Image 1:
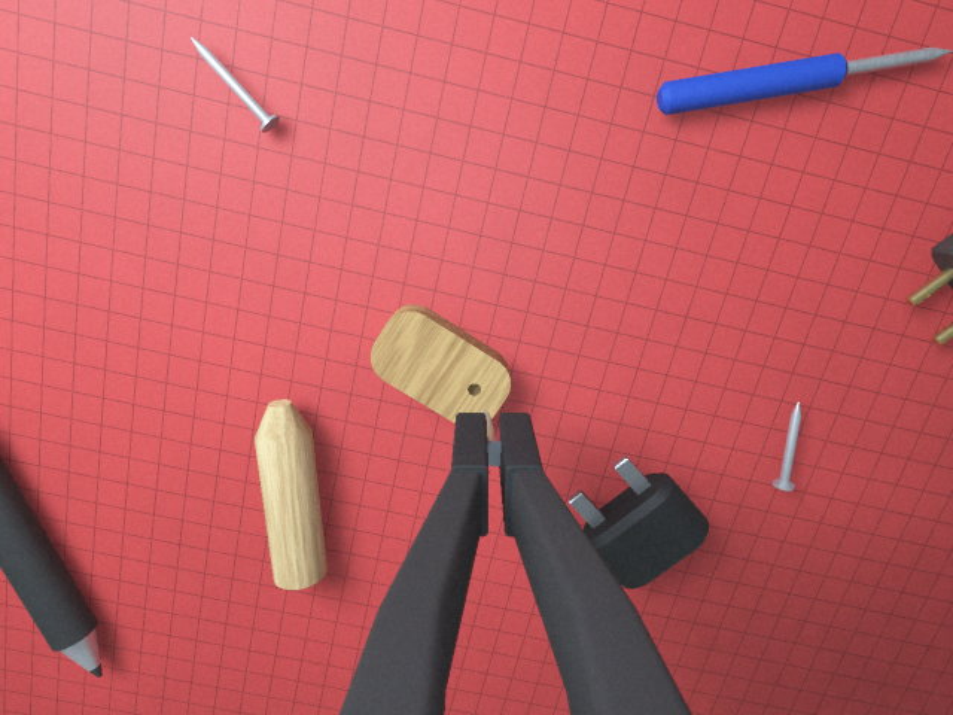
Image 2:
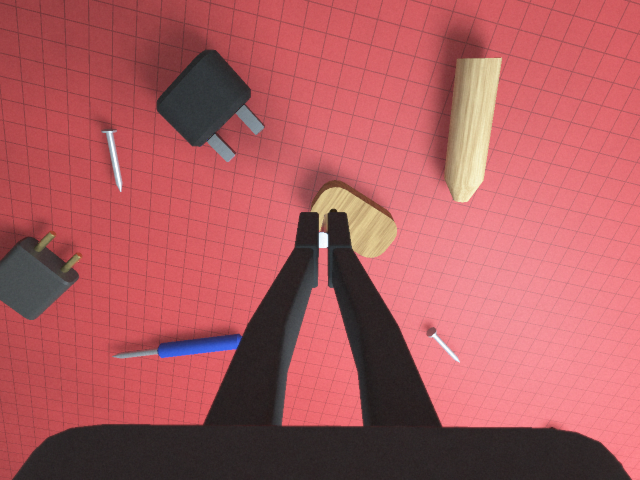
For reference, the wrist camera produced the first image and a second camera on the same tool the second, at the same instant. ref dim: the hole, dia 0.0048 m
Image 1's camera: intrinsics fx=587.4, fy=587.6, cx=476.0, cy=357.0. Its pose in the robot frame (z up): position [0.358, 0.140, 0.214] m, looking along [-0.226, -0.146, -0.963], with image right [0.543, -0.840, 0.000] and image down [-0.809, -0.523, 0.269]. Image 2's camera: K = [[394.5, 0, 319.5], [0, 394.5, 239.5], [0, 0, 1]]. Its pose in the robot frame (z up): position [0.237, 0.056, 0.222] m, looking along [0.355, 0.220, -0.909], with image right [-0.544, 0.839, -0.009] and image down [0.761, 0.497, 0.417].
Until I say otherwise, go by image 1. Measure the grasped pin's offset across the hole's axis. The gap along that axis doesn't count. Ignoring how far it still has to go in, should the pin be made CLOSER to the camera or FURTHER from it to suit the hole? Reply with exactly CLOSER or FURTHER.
CLOSER
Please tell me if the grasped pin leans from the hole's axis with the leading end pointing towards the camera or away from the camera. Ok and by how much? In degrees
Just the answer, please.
0 degrees
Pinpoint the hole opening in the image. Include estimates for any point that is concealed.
(474, 389)
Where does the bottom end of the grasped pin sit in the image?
(483, 410)
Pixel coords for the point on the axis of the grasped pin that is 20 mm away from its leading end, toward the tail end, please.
(489, 433)
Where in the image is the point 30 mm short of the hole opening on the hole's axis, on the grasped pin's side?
(474, 420)
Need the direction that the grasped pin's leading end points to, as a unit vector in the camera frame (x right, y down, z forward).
[-0.09, -0.27, 0.96]
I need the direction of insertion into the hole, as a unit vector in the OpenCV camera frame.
[0.00, -0.27, 0.96]
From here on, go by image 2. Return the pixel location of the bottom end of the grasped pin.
(328, 213)
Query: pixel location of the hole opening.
(333, 212)
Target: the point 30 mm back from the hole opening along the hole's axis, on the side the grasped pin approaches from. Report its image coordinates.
(334, 233)
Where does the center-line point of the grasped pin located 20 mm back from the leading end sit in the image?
(324, 227)
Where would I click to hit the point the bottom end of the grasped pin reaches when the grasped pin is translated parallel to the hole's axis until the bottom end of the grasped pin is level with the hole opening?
(327, 206)
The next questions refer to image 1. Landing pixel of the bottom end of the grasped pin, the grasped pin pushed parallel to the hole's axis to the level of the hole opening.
(482, 399)
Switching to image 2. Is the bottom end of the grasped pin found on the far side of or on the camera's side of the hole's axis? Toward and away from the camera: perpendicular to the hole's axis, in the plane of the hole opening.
Camera's side
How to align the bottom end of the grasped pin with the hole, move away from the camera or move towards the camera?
Away
